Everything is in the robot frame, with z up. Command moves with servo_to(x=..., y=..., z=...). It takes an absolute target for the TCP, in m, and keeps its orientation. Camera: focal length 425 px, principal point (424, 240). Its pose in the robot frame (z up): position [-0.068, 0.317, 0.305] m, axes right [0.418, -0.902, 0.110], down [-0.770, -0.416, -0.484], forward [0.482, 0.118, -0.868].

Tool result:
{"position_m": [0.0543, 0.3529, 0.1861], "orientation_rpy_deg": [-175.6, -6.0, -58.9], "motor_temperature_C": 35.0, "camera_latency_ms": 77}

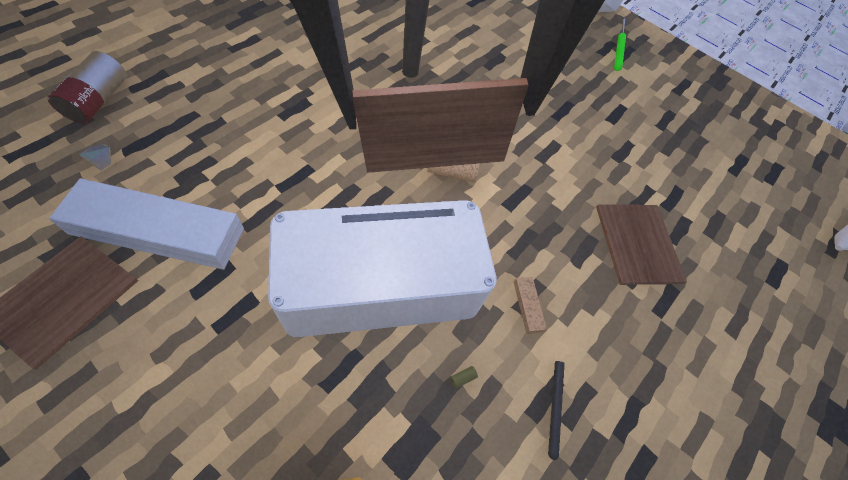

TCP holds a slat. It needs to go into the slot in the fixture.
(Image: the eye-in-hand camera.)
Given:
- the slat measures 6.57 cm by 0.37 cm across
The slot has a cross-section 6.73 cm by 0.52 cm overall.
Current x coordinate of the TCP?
0.0543 m
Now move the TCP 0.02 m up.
servo_to(x=0.0543, y=0.3529, z=0.2061)
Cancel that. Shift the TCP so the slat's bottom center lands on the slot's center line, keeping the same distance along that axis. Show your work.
Now at [0.0543, 0.3529, 0.1861]
Move by [-0.0015, 0.0151, 0.0000]
x: 0.0543 - 0.0015 = 0.0528
y: 0.3529 + 0.0151 = 0.3680
z: 0.1861 + 0.0000 = 0.1861
Answer: servo_to(x=0.0528, y=0.3680, z=0.1861)
